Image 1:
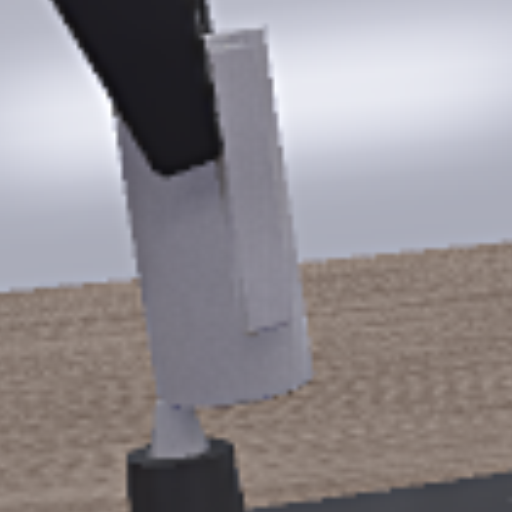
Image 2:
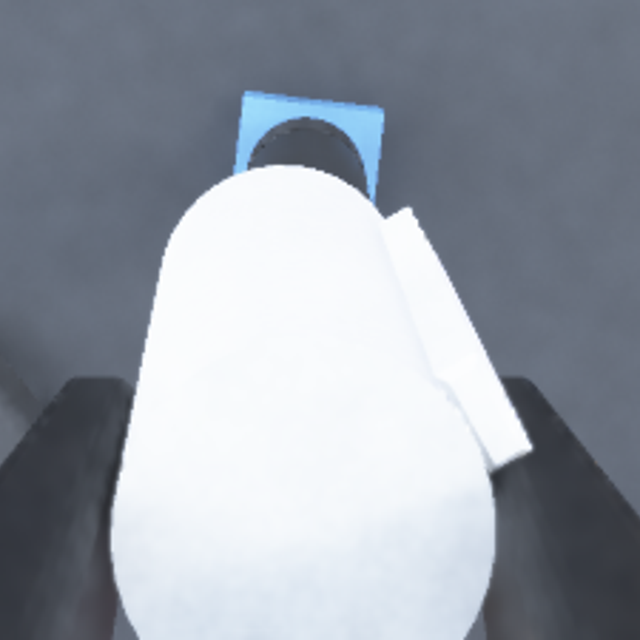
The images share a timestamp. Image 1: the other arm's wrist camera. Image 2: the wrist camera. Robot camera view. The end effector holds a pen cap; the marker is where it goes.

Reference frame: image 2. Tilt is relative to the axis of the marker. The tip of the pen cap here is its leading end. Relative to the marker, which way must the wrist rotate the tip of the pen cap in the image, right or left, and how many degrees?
Right, 2 degrees
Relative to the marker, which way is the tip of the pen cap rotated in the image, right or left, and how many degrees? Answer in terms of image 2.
Left, 2 degrees
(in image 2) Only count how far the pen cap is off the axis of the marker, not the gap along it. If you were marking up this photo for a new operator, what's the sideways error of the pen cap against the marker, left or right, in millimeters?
Left, 2.2 mm
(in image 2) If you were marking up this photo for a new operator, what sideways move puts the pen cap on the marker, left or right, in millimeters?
Right, 2.2 mm
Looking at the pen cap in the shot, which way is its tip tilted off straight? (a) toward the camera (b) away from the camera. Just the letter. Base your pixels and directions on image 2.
a
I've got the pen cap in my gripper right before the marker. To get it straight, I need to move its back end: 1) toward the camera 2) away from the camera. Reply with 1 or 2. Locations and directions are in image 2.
1
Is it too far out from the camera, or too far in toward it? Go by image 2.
Too far in toward the camera, 7.5 mm.
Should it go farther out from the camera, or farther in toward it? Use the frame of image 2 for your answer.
Farther out from the camera, 7.5 mm.
